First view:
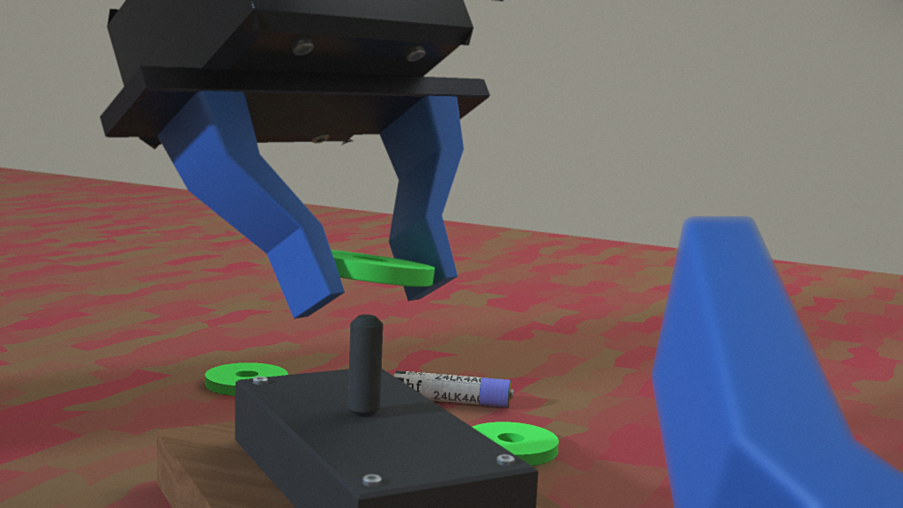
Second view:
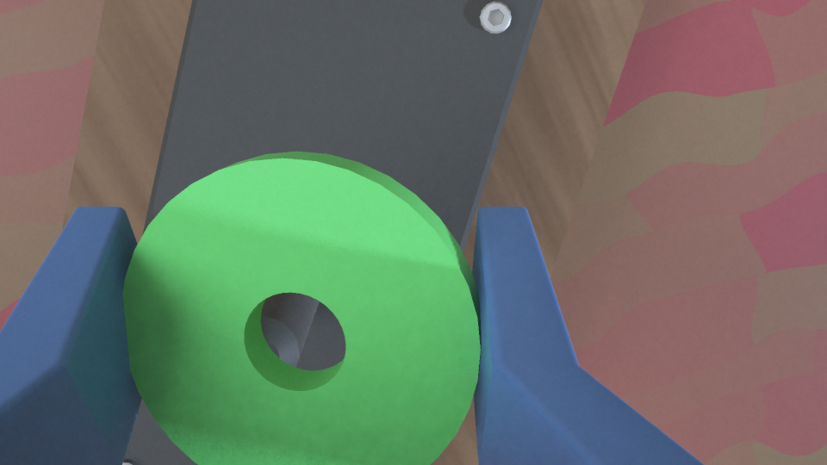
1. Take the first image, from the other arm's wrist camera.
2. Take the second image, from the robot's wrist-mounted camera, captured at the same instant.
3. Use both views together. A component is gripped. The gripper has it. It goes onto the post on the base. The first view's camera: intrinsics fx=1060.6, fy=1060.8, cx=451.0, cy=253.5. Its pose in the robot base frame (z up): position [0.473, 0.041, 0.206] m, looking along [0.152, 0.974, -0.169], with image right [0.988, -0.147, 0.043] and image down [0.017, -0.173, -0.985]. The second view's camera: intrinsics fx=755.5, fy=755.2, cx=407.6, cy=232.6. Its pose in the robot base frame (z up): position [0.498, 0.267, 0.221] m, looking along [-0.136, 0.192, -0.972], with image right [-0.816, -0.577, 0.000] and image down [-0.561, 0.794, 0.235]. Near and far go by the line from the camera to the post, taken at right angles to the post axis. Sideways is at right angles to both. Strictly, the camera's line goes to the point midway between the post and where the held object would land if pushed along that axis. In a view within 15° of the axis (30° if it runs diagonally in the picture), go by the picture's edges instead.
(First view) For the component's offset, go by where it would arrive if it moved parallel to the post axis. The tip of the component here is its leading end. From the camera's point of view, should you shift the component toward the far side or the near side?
The far side
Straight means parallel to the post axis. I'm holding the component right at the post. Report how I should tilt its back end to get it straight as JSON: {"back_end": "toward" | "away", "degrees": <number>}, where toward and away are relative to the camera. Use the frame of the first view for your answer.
{"back_end": "toward", "degrees": 6}
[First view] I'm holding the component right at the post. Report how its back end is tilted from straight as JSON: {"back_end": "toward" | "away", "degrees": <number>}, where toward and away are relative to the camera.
{"back_end": "away", "degrees": 6}
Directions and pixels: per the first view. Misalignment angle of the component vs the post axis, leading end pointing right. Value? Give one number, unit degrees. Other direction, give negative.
-6
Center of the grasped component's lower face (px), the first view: (367, 276)
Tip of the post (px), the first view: (366, 316)
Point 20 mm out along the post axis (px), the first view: (369, 238)
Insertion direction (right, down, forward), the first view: [-0.04, 0.98, 0.17]
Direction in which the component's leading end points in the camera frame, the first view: [-0.15, 0.99, 0.05]
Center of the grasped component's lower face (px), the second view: (308, 324)
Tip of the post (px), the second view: (258, 358)
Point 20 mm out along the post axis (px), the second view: (212, 453)
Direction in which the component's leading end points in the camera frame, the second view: [0.15, -0.24, 0.96]
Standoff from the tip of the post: 12.6 mm
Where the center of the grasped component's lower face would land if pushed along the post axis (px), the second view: (323, 282)
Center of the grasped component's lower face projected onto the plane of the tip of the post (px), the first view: (366, 327)
